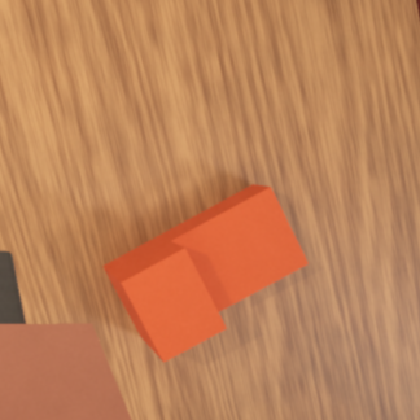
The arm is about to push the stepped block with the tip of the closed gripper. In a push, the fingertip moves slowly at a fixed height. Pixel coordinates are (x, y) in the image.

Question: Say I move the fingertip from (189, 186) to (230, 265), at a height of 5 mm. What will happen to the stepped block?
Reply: It slides, and turns clockwise by about 25° (seen from above).

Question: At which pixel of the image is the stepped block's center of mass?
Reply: (193, 274)

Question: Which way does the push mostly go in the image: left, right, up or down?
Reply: down
